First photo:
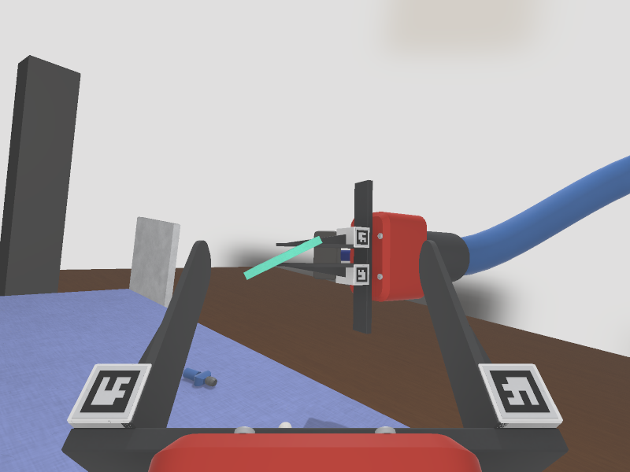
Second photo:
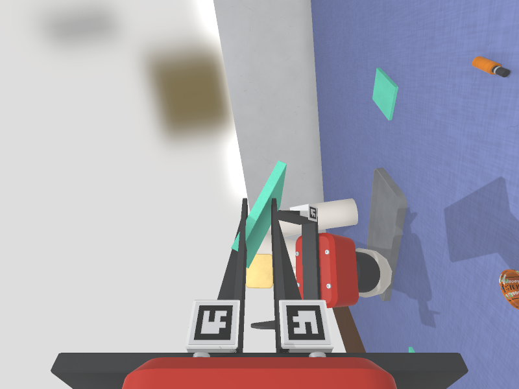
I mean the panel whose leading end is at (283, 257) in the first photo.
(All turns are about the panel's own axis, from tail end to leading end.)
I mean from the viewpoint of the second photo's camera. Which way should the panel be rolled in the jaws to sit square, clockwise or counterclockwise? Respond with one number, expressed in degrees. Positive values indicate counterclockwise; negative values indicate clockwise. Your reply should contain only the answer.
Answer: 27.1
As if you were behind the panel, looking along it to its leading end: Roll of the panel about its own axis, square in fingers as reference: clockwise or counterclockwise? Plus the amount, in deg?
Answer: 27.1° clockwise
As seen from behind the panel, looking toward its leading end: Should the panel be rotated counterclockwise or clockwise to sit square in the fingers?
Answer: Counterclockwise
